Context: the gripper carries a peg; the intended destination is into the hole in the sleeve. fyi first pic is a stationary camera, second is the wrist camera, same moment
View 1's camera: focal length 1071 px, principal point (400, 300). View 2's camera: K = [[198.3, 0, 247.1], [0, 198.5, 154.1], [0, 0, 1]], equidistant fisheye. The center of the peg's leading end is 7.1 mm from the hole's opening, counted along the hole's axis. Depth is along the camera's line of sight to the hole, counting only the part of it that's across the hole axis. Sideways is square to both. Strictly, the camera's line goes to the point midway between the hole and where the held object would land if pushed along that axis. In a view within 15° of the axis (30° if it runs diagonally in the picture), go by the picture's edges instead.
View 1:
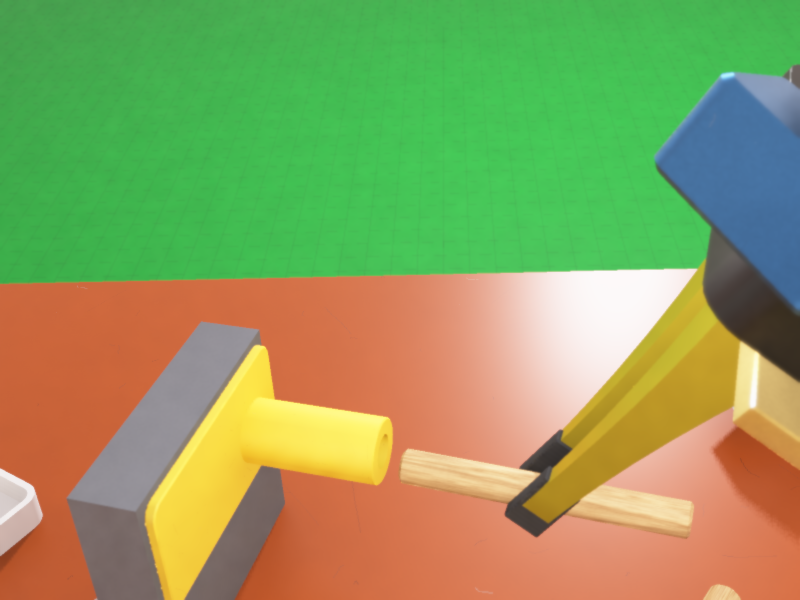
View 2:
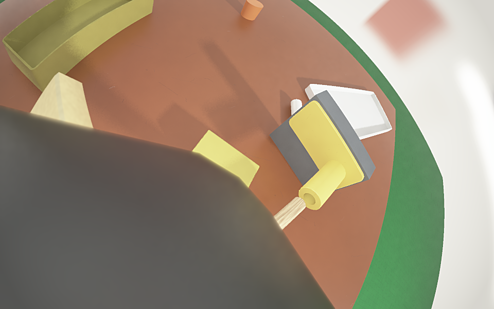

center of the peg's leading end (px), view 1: (403, 465)
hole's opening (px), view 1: (383, 451)
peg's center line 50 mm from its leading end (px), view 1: (563, 496)
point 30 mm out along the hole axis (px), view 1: (477, 467)
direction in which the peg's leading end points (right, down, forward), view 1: [-0.95, -0.14, 0.27]
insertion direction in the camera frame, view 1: [-0.96, -0.12, 0.26]
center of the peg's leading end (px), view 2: (300, 202)
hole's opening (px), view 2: (309, 199)
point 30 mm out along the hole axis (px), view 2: (284, 224)
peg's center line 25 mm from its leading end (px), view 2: (278, 222)
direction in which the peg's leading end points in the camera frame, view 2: [0.74, -0.42, 0.52]
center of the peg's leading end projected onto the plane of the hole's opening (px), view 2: (305, 196)
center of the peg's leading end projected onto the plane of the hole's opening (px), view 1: (381, 461)
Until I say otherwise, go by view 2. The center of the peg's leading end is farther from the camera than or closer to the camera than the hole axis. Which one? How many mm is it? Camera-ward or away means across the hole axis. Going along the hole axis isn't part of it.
farther, 1 mm
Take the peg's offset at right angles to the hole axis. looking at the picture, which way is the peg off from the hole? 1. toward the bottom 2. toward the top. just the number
2
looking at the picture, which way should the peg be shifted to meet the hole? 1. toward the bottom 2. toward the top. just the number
1
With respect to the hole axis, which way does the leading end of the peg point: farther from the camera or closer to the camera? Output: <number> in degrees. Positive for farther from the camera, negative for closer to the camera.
0
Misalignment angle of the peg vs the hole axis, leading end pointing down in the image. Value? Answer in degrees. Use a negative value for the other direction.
1
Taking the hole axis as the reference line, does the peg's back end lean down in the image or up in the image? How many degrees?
up, 1°
